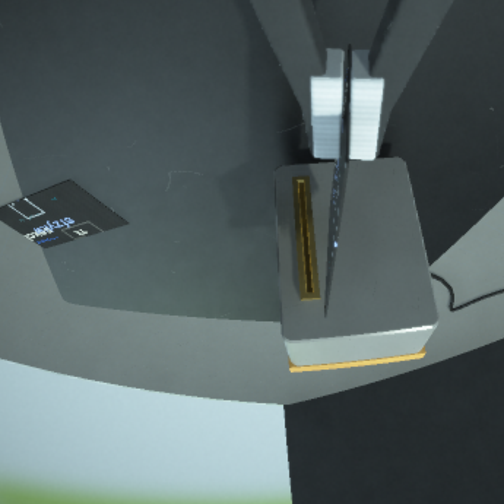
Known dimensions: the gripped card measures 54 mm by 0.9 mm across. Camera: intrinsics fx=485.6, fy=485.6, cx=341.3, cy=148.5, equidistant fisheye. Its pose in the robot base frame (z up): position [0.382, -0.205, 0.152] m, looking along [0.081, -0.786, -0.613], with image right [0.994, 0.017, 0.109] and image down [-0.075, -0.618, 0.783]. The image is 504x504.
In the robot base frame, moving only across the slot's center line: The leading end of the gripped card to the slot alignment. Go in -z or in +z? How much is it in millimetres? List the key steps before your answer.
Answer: Move right ≈ -9.1 mm, along [1.00, 0.00, 0.03]
Move away from the camera ≈ 15.4 mm, along [0.03, 0.00, -1.00]
z: -9.1 × 0.03 + 15.4 × -1.0 = -15.7 mm
Answer: -z, 15.7 mm
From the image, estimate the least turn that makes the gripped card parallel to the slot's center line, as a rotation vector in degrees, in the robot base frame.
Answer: [7, 0, 5]
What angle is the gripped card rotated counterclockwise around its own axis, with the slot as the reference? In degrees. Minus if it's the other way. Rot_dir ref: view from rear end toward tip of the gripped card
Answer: -8
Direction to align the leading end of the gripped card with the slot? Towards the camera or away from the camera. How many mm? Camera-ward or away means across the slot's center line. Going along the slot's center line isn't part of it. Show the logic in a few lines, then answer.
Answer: Tip at [328, 259], slot at [304, 233]
Gap along the axis ≈ 4.7 mm
Pushed straight in, it lands at [328, 263]
Its miss has a component of 31.9 px towards the camera
Scale that way ≈ 2.07 px/mm
Offset = 31.9 / 2.07 = 15.4 mm
Answer: Away, 15.4 mm
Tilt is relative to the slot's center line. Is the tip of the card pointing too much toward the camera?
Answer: Yes
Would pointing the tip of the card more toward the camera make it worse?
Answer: Yes
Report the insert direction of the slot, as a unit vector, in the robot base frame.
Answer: [0.00, -1.00, 0.00]
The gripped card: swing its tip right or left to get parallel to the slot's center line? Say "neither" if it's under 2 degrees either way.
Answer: Right
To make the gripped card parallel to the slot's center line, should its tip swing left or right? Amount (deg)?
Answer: Right, 5 degrees
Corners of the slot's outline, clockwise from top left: [298, 181], [303, 181], [312, 291], [307, 291]
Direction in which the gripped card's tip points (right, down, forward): [-0.09, 0.71, 0.70]
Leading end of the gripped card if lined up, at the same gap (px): [304, 228]
